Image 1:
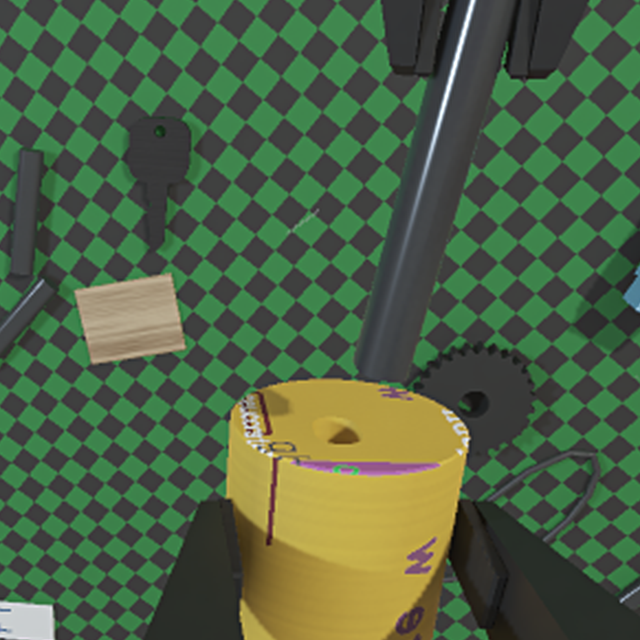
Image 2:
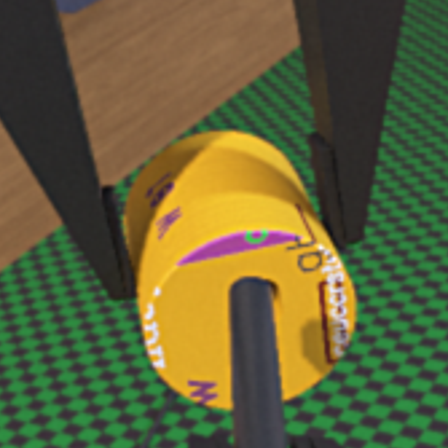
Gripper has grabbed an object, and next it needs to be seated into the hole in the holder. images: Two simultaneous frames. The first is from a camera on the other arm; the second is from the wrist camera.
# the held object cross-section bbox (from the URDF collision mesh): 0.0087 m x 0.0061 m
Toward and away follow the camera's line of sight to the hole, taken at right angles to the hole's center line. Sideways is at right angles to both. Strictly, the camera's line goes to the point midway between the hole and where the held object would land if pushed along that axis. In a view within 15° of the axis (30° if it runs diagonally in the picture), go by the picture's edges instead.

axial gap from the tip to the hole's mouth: 11.6 mm
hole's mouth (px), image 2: [260, 304]
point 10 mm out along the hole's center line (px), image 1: [345, 358]
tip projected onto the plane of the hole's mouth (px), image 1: [367, 456]
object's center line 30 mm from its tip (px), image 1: [454, 103]
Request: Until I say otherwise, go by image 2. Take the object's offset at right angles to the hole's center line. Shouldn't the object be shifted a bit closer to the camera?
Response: No
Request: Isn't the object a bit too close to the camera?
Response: Yes
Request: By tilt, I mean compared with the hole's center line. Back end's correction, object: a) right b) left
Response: a
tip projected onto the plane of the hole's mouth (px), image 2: [236, 262]
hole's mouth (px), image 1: [337, 430]
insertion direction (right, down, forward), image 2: [0.00, -0.56, 0.83]
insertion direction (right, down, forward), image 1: [0.00, 0.89, 0.45]
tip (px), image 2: [250, 303]
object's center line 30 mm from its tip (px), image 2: [260, 439]
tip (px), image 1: [379, 368]
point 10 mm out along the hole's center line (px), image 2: [273, 340]
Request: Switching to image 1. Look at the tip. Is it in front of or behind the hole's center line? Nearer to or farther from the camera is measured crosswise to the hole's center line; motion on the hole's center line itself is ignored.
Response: in front
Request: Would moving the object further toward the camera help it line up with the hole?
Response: No
